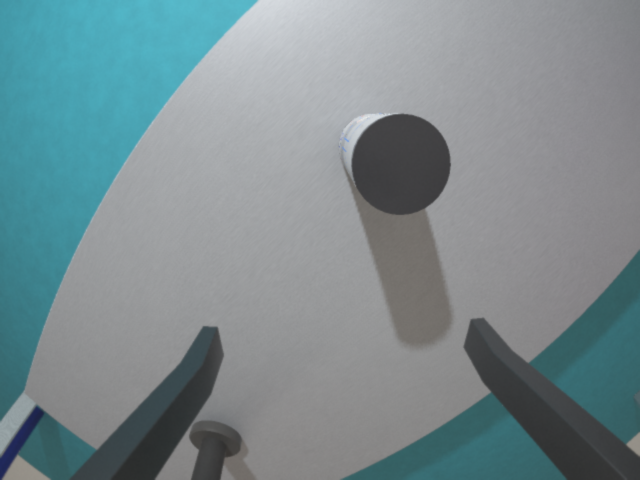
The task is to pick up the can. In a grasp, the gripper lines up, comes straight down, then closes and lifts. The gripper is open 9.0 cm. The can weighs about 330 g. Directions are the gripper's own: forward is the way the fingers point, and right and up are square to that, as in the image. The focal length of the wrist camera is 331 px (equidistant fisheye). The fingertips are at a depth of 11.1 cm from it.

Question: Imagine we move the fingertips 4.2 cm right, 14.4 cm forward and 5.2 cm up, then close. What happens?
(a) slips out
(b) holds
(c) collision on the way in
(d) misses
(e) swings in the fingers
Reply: b

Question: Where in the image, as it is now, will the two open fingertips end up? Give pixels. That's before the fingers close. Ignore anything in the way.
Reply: (326, 146) and (447, 149)

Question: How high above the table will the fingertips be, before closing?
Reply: 9.2 cm

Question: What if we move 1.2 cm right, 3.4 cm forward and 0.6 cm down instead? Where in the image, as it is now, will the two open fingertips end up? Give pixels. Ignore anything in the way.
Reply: (267, 304) and (459, 298)

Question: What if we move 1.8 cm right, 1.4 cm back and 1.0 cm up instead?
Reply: (262, 345) and (531, 327)
